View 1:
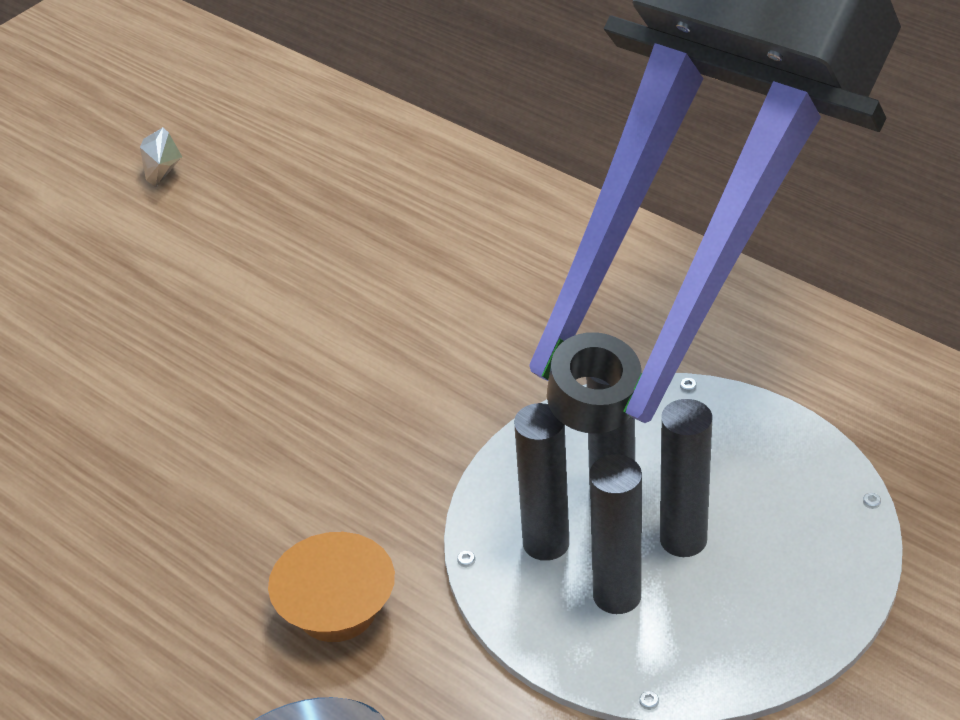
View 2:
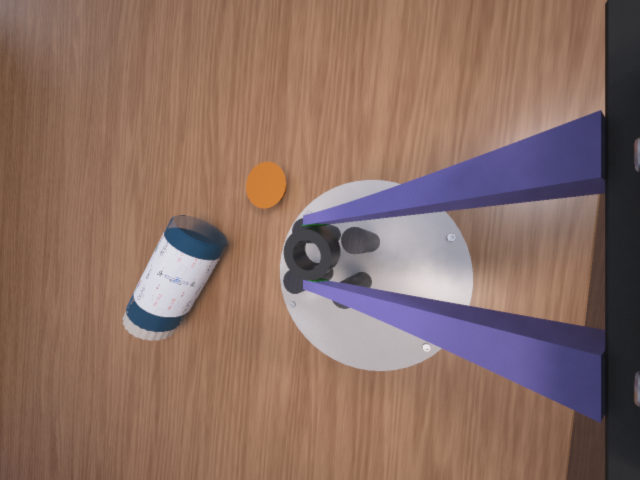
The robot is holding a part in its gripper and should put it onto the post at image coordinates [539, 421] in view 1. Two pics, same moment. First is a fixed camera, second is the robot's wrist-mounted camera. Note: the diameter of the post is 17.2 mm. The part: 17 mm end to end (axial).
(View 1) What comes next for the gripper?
Swing the part's tail end 7° left and 9° away from the camera, pivoting on its leading end. Shift the part 17.8 mm left and 3.6 mm towards the camera. Then slide it straight on.
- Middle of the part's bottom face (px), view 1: (590, 397)
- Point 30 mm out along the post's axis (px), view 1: (535, 357)
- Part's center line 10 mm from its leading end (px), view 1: (594, 380)
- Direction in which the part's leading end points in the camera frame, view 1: [-0.06, 0.61, 0.79]
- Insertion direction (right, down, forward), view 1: [0.06, 0.72, 0.69]
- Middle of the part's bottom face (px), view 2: (318, 249)
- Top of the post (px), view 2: (303, 230)
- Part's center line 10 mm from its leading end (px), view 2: (311, 252)
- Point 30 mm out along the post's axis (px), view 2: (281, 227)
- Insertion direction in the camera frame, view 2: [0.36, 0.00, 0.93]
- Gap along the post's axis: 6.7 mm
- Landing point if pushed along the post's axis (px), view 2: (321, 249)
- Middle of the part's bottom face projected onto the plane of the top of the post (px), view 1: (591, 411)

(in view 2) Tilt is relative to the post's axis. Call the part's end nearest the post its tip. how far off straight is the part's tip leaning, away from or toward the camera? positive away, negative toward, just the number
-3°

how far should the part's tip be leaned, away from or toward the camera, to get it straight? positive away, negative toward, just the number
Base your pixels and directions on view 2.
+3°

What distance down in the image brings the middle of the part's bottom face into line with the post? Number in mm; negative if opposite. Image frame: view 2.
-11.7

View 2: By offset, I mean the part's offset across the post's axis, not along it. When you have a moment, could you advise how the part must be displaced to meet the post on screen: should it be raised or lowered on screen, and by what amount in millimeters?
Raised, 11.7 mm
